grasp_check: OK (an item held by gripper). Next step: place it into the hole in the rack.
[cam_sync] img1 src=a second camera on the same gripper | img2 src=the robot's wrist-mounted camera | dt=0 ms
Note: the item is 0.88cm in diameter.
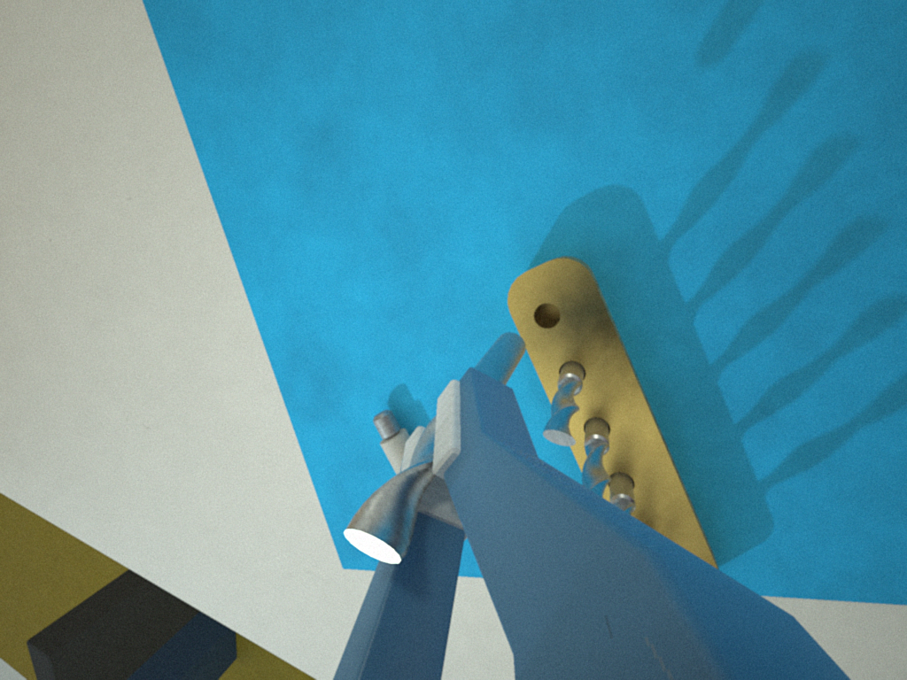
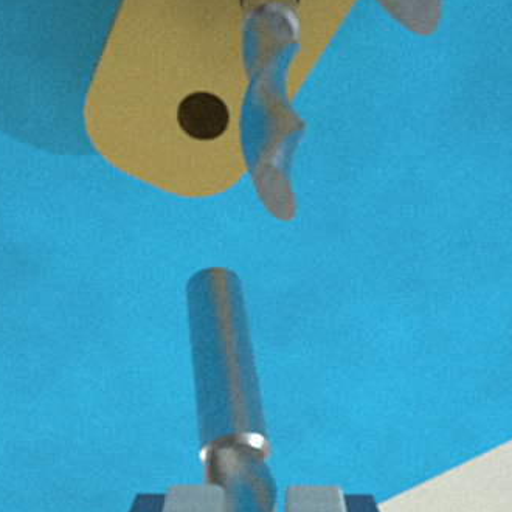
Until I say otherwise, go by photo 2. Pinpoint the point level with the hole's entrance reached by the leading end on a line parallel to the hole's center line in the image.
(222, 133)
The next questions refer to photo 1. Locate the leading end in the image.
(511, 345)
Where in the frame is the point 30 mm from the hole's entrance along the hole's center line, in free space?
(535, 333)
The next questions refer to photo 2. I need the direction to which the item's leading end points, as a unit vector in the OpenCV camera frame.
[-0.12, -0.75, 0.65]
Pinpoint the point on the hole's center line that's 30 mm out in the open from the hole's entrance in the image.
(193, 214)
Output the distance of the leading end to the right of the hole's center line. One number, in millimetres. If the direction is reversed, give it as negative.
4
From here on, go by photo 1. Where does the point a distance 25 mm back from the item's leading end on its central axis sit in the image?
(484, 383)
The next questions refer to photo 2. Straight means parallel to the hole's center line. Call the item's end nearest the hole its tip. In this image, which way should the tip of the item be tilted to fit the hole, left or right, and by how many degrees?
Right, 7 degrees
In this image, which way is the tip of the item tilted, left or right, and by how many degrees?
Left, 7 degrees
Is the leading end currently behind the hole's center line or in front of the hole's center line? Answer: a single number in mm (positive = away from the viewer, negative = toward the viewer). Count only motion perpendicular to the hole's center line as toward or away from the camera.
3
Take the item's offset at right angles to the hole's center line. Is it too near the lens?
No
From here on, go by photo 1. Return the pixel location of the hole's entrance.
(546, 315)
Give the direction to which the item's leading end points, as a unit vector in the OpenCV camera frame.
[0.38, -0.35, 0.85]
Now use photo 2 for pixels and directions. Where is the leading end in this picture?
(213, 285)
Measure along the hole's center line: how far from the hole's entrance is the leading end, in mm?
43 mm
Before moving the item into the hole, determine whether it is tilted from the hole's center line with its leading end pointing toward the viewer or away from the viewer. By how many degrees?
3° away
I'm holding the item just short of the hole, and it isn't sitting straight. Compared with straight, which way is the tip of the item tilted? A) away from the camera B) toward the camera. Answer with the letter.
A
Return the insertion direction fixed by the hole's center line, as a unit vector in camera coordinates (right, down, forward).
[0.01, -0.78, 0.63]
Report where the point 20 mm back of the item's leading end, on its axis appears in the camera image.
(226, 382)
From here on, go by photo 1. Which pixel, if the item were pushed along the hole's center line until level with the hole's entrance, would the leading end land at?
(534, 317)
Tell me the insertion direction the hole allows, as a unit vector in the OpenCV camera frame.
[0.35, -0.24, 0.91]
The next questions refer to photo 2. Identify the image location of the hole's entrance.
(203, 116)
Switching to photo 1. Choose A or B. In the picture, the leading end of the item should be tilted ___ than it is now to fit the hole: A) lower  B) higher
A
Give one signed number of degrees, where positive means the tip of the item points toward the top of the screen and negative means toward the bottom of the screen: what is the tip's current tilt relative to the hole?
7
